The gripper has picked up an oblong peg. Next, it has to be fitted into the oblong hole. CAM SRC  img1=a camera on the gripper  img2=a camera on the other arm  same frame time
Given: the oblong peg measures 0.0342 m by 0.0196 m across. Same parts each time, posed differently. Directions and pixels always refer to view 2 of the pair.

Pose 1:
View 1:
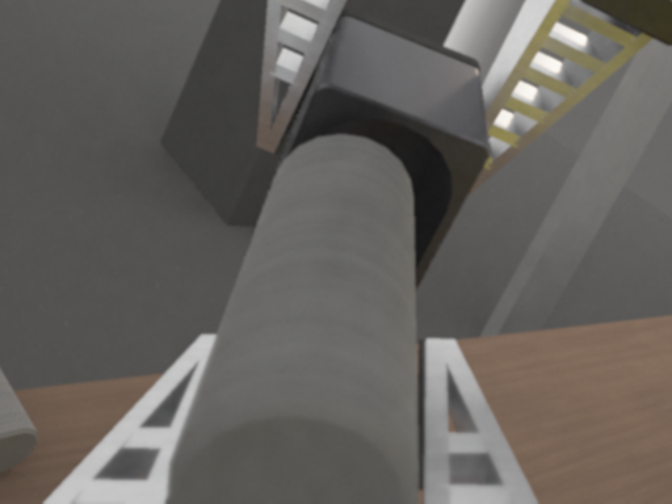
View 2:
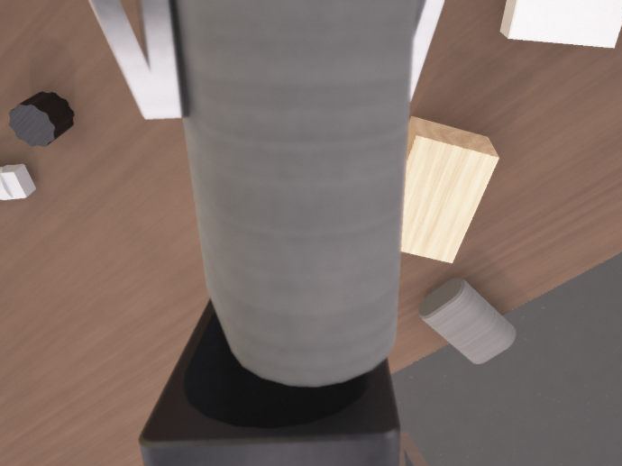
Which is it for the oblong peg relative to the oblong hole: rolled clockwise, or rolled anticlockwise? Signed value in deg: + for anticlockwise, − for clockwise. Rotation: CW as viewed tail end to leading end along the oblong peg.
22
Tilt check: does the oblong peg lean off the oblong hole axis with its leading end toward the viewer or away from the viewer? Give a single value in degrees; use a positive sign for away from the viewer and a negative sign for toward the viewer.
7
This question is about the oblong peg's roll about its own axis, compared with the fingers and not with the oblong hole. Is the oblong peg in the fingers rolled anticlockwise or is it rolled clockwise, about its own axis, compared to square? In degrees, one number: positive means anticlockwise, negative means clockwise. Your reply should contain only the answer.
0
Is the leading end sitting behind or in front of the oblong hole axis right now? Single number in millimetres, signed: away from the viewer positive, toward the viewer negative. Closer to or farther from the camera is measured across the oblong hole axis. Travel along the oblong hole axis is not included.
-0.4
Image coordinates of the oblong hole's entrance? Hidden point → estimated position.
(285, 338)
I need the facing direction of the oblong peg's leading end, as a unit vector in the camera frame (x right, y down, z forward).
[-0.02, 0.88, 0.48]

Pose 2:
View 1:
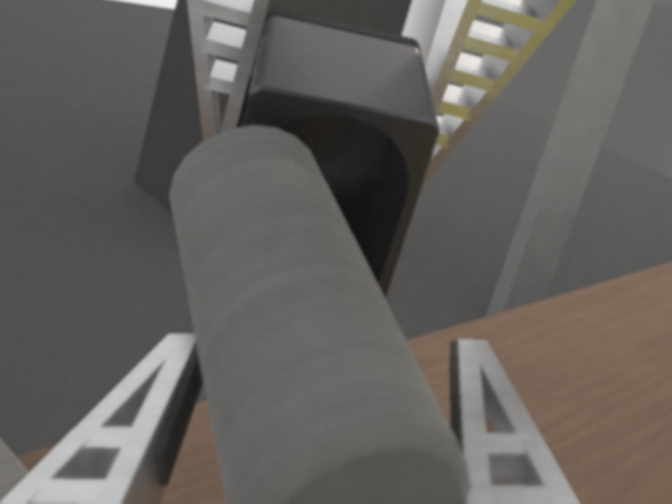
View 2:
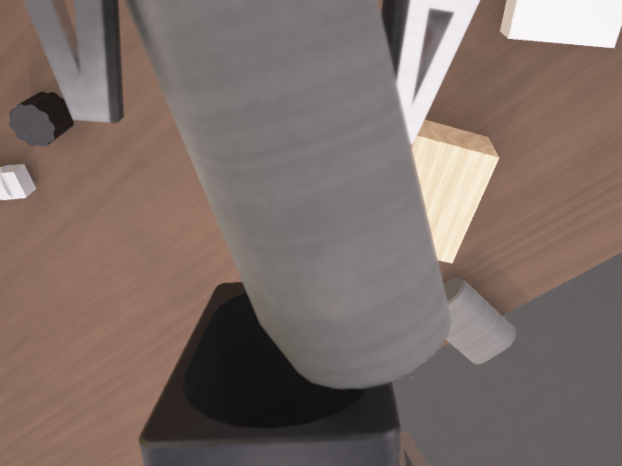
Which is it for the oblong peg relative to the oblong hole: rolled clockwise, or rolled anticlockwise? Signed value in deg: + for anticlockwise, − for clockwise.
24
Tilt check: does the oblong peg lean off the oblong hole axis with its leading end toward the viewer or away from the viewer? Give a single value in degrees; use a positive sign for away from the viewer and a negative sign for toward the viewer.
3
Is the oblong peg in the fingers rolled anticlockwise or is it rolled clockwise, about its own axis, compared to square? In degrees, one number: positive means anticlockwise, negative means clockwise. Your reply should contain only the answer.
10
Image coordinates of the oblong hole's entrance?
(285, 338)
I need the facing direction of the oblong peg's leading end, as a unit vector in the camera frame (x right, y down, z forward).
[0.27, 0.86, 0.43]

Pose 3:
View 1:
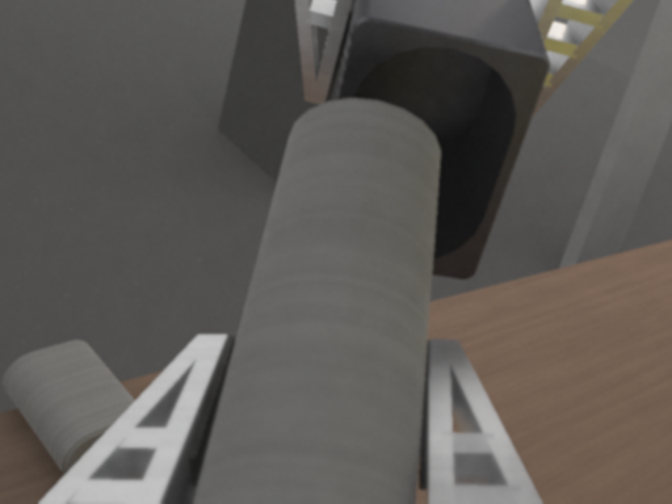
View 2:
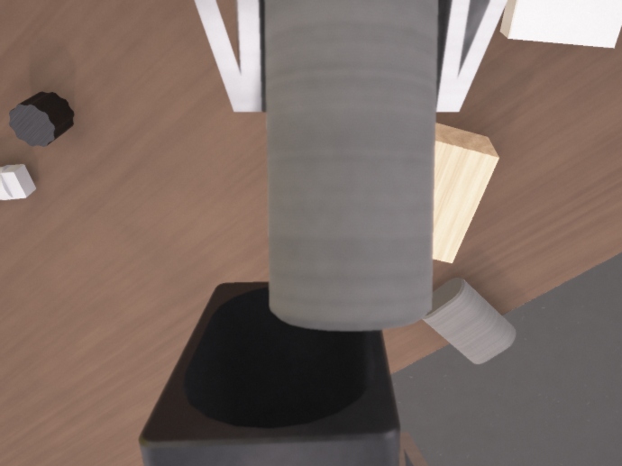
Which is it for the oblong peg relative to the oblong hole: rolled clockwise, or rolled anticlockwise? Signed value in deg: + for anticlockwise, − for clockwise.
0
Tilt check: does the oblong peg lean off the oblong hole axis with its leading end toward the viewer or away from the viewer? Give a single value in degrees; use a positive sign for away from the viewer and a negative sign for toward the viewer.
-15
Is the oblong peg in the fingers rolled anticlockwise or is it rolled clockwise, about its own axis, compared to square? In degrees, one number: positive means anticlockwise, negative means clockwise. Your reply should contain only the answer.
-11
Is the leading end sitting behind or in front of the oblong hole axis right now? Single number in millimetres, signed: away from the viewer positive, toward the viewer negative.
1.3
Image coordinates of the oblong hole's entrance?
(285, 338)
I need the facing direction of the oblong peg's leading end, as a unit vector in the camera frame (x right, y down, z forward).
[0.00, 0.99, 0.12]
